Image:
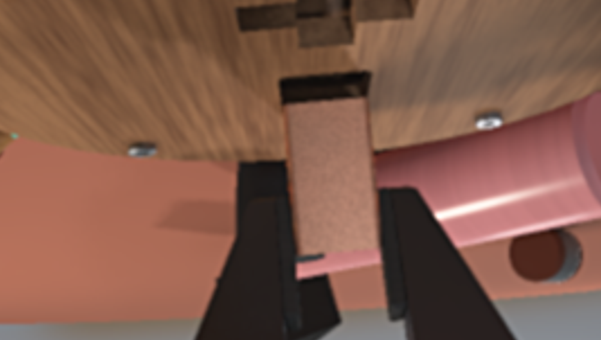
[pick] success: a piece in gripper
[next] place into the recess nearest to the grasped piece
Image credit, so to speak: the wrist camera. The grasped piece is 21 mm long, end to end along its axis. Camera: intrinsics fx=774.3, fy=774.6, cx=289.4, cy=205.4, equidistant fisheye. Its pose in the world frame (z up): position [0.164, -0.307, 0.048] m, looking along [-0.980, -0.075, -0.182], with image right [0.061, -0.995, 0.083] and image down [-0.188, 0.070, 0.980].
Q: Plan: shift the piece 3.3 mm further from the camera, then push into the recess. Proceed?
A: Not yet. That move goes the wrong way. Tilt the piece's back end 9 deg nearer to the camera, pivoting on its leading end. Shift the piece 3.3 mm nearer to the camera. Then guide it straight in.
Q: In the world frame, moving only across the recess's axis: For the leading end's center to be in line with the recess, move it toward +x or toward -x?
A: +x
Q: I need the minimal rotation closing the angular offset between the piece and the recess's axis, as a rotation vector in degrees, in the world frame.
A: [-1, 9, 0]
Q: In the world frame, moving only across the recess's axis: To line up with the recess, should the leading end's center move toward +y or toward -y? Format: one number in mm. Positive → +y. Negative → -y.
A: 0.1
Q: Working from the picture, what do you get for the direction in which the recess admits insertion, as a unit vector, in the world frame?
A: [0.00, 0.00, -1.00]
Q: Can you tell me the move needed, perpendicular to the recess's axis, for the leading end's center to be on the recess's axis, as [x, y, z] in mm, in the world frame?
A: [3.3, 0.1, 0.0]
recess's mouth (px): (324, 93)
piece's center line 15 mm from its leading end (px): (333, 211)
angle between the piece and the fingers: 28 deg
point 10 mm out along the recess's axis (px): (331, 161)
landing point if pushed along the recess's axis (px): (322, 101)
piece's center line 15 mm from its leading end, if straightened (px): (333, 210)
